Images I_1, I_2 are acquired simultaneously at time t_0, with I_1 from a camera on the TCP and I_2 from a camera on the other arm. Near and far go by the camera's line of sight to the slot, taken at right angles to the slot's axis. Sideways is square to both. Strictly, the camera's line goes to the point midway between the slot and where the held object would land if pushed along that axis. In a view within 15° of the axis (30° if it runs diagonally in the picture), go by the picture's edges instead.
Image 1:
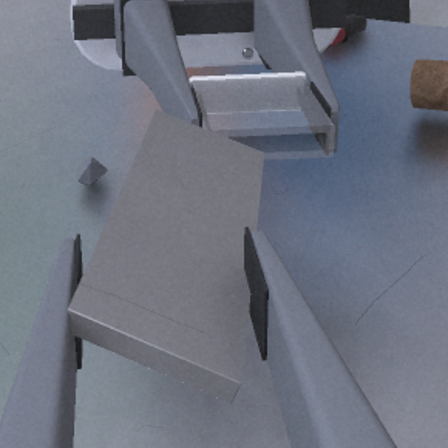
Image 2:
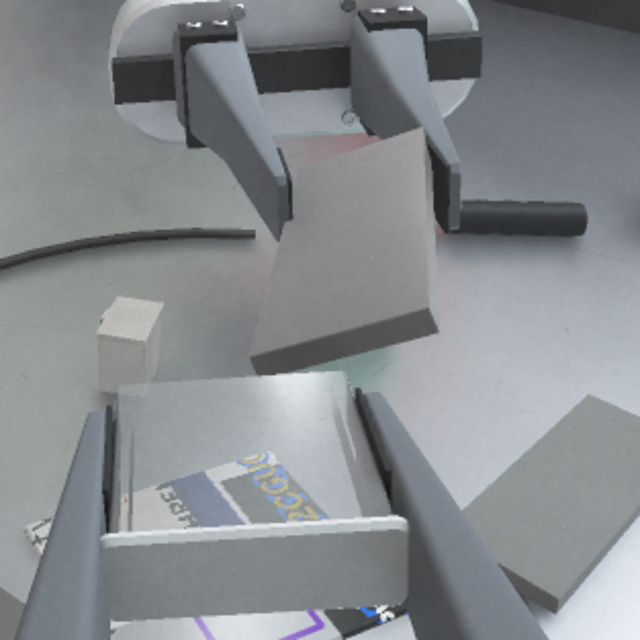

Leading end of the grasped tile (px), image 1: [206, 138]
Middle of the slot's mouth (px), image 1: [269, 144]
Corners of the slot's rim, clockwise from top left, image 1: [213, 137], [326, 132], [325, 150], [213, 155]
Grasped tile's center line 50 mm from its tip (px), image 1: [179, 242]
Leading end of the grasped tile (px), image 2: [341, 345]
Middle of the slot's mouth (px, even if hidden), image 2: [232, 405]
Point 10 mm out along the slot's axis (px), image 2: [227, 370]
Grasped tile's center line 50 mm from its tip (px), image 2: [356, 215]
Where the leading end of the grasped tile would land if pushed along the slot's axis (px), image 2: [348, 365]
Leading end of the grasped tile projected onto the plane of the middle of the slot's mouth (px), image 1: [204, 128]

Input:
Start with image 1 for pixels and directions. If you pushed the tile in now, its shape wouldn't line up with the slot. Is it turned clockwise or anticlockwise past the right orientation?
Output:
It's turned clockwise past it.

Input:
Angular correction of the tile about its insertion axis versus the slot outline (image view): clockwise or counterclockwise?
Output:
counterclockwise

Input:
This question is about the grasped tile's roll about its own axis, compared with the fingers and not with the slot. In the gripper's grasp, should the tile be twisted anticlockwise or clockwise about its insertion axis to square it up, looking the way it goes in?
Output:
Anticlockwise

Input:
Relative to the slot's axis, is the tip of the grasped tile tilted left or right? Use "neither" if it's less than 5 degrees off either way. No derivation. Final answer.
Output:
Right

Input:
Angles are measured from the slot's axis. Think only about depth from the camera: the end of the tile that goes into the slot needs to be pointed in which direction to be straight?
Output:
Toward the camera

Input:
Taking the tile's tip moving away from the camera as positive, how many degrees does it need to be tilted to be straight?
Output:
-5°

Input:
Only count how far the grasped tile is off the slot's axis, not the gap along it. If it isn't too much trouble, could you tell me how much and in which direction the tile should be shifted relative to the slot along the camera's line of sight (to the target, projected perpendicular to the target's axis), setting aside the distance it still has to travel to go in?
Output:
11.0 mm away from the camera

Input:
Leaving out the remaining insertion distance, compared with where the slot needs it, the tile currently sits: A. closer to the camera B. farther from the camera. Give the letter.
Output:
A

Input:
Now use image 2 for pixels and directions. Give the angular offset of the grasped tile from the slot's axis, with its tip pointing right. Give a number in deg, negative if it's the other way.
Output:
-13
